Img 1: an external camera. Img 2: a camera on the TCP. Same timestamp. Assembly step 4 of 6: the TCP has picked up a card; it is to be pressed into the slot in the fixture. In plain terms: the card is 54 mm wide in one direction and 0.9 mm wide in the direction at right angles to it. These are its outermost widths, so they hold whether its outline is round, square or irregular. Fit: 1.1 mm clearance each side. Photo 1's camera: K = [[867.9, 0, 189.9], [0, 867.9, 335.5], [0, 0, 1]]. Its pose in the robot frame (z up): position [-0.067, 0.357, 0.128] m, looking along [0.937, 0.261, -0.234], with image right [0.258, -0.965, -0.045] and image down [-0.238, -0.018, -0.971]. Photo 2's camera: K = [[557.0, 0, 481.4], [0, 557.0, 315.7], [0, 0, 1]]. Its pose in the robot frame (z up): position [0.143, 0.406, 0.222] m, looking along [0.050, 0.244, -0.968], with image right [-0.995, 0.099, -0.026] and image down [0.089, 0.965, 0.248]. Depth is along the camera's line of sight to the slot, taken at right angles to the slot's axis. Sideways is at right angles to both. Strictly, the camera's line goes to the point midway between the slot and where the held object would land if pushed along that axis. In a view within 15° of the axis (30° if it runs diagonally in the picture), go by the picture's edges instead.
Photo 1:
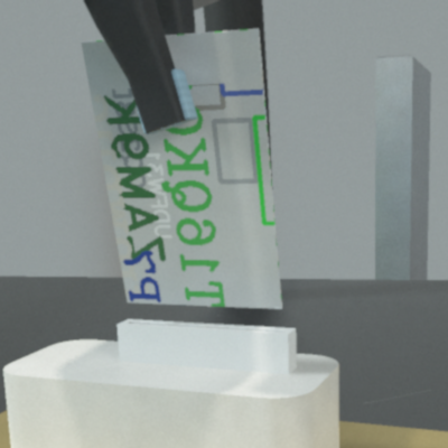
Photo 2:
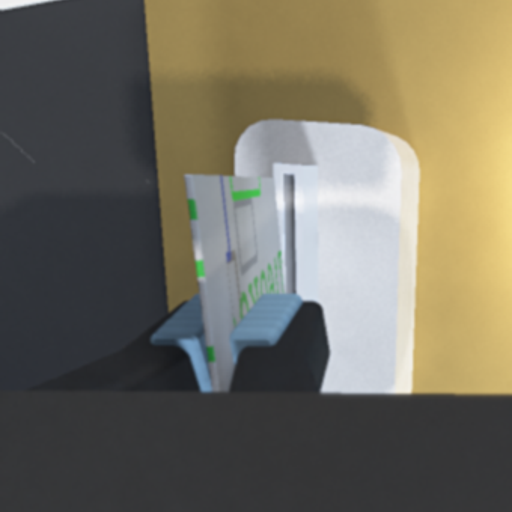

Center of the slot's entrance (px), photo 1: (203, 326)
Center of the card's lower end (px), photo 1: (202, 305)
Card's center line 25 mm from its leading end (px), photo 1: (193, 235)
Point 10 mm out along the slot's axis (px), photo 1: (202, 296)
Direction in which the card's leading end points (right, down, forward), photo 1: [0.12, 0.88, 0.47]
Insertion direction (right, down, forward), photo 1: [0.05, 0.97, 0.23]
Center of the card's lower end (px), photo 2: (282, 278)
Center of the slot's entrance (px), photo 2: (290, 273)
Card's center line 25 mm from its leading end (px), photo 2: (271, 295)
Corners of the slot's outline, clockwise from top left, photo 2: (282, 173), (293, 174), (297, 365), (286, 364)
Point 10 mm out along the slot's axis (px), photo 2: (277, 279)
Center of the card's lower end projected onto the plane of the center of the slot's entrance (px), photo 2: (291, 273)
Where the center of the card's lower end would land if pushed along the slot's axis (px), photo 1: (203, 326)
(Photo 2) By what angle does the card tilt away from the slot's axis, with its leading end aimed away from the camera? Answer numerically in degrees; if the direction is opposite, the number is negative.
14
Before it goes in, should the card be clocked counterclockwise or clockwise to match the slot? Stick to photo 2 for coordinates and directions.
clockwise
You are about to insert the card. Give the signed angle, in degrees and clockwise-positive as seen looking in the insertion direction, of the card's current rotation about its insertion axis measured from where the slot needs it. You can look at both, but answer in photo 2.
-4°
